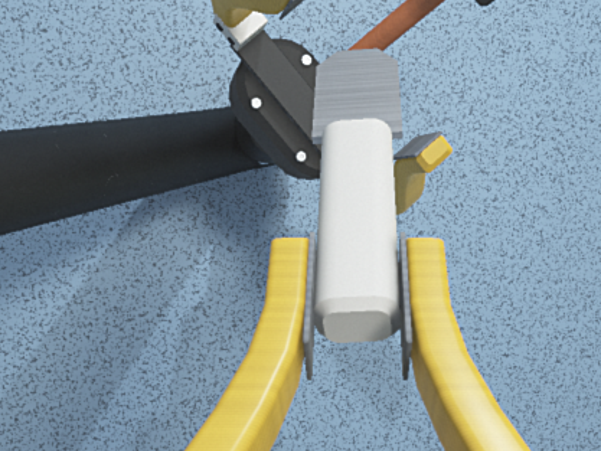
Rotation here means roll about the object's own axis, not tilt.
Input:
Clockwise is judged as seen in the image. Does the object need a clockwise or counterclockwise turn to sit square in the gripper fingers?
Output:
Clockwise
